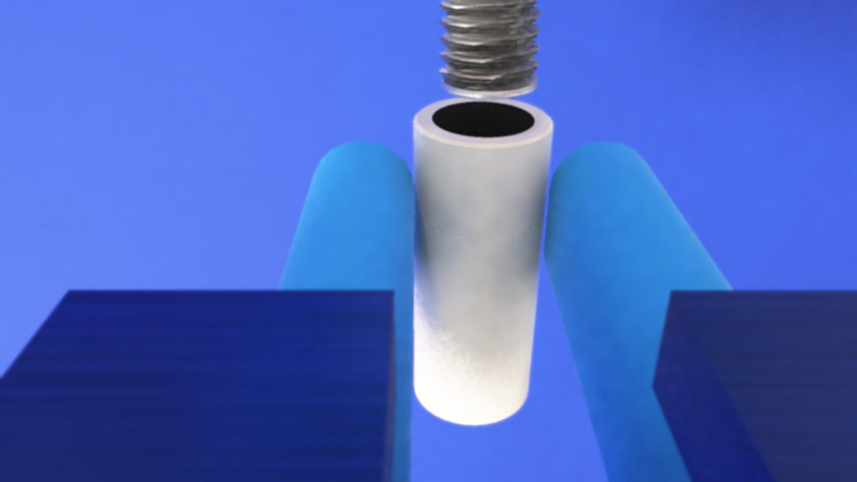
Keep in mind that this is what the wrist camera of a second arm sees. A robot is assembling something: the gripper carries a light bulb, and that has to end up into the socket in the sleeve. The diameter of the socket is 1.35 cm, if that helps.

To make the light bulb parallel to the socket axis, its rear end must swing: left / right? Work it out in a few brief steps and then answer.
Leading end at (488, 87)
10 mm back along its center line: (490, 0)
If it were straight, that would be at (493, 1)
The difference has a component of 2.8 px left
At about 8.83 px/mm, that's 2.8 / 8.83 = 0.3 mm
Its rear end leans asin(0.3 / 10) = 2° that way, so its leading end points right
Answer: Right
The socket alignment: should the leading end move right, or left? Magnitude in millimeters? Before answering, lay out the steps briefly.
Leading end at (488, 87), socket at (483, 118)
Gap along the axis ≈ 6.1 mm
Pushed straight in, it lands at (486, 134)
Its miss has a component of 4.2 px right
Scale that way ≈ 7.86 px/mm
Offset = 4.2 / 7.86 = 0.5 mm
Answer: 0.5 mm left
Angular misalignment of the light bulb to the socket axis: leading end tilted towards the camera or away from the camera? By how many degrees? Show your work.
If it were straight, the light bulb would be seen about 72° from end-on
It's seen about 75° from end-on
Its rear end leans 75 - 72 = 3° away from the camera, so its leading end points towards the camera
Answer: 3° towards
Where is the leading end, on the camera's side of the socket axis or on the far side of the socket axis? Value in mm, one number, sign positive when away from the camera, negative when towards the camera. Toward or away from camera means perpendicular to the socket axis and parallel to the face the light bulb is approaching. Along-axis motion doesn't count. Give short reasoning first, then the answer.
Leading end at (488, 87), socket at (483, 118)
Gap along the axis ≈ 6.1 mm
Pushed straight in, it lands at (486, 134)
Its miss has a component of 16.4 px towards the camera
Scale that way ≈ 2.84 px/mm
Offset = 16.4 / 2.84 = 5.8 mm
Answer: -5.8
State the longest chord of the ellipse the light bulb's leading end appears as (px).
96
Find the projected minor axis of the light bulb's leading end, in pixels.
26
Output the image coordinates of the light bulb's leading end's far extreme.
(489, 74)
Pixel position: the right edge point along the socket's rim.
(534, 120)
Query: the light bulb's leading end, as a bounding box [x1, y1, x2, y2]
[441, 74, 537, 100]
